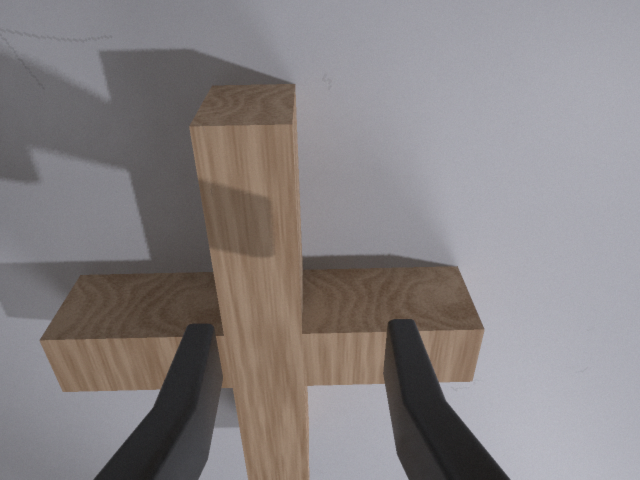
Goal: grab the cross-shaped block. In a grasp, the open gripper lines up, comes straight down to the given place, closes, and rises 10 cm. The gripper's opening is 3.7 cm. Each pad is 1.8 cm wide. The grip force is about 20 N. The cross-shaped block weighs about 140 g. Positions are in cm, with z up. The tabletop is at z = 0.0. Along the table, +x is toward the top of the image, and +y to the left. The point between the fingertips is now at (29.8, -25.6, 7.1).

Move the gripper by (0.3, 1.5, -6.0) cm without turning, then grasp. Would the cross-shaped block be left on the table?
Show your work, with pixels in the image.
Open fingertips: (198, 208) and (314, 206)
Their height above the table: 1.1 cm
Way in: clear.
The fingers overlap it by 2.3 cm from their tips.
Width at the pads: 2.4 cm
Once gripped, the pads press on it head-on.
Weight: about 140 g
Center of mass: (269, 326), 4.6 cm horizontally from the middle of where it's gripped
The pads can hold that.
Answer: No
